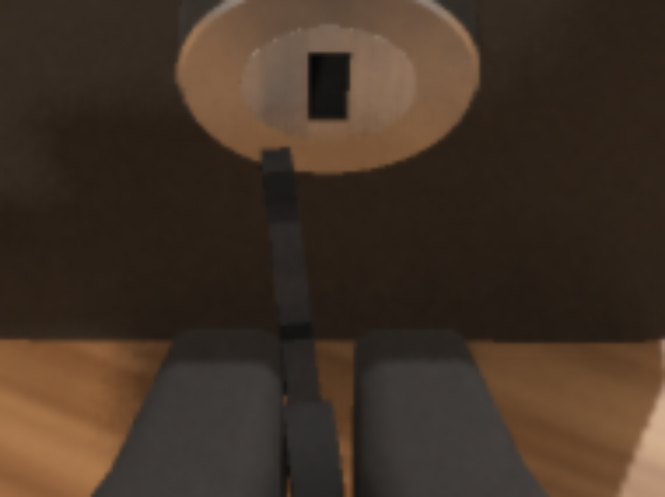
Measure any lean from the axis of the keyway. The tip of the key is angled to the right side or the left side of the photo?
It is angled to the left side.
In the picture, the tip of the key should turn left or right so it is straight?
right
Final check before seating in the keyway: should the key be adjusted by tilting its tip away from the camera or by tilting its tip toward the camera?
It should be adjusted by tilting its tip 10° away from the camera.
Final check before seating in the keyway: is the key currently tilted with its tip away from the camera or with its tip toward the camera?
It is tilted with its tip 10° toward the camera.
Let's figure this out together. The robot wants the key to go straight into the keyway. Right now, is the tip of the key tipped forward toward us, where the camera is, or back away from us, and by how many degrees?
Forward toward us, 10 degrees.
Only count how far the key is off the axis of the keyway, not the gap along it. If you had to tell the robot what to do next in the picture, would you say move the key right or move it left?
I'd say move it right.
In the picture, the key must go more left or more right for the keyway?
More right
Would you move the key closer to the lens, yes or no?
Yes
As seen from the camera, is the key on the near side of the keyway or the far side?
far
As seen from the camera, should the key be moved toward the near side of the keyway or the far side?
near
